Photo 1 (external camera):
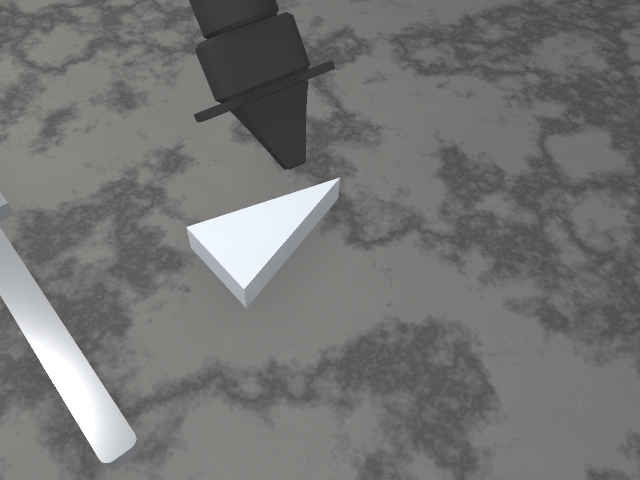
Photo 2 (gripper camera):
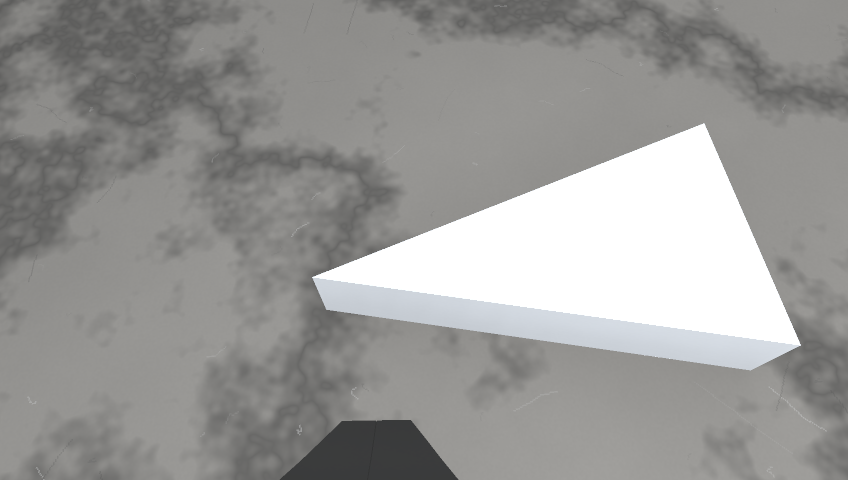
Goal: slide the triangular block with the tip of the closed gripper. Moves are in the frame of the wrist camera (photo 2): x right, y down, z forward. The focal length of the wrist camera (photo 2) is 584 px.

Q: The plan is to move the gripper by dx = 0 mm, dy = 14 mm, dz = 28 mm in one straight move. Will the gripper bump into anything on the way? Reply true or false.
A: true
